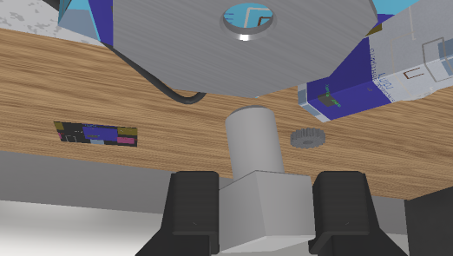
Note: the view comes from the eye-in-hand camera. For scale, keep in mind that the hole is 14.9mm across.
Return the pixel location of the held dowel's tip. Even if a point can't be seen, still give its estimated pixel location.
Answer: (248, 114)
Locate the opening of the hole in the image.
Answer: (248, 22)
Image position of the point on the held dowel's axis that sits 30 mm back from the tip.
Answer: (265, 217)
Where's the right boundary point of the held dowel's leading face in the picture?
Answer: (268, 111)
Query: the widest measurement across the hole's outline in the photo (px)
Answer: 50 px
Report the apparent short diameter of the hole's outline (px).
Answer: 32 px
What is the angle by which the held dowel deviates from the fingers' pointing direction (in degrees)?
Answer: 10 degrees
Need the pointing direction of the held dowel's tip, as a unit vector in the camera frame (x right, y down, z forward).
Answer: [-0.14, -0.96, 0.23]
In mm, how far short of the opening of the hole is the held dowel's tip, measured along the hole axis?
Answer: 29.6 mm
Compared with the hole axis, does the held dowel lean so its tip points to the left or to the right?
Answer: Left
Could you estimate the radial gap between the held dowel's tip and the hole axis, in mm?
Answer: 0.2 mm
